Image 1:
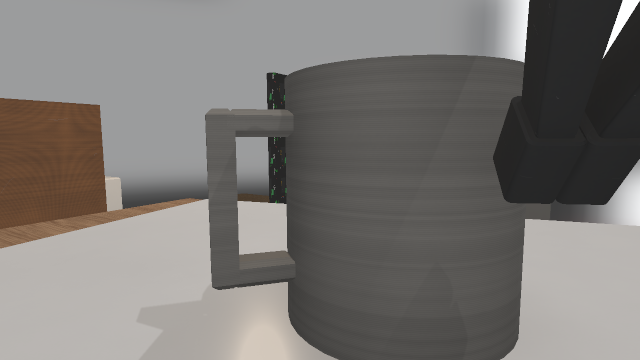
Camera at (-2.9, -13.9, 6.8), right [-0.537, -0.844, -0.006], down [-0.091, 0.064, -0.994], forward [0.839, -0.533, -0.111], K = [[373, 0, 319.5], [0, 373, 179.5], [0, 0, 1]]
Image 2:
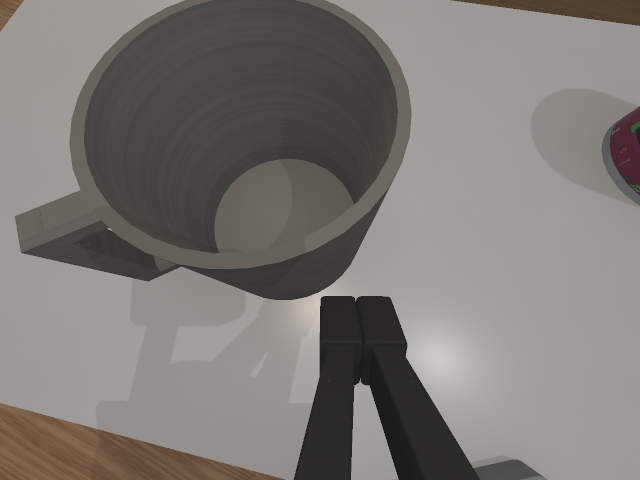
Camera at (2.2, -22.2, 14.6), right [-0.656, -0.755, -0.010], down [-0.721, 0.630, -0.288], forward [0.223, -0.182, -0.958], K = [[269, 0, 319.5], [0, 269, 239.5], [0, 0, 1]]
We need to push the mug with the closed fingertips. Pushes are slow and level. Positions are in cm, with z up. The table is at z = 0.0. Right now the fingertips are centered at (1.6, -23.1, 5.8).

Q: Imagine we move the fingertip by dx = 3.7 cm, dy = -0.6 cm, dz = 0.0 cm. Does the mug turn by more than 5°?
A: No.

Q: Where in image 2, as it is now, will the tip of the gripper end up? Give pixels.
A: (294, 222)
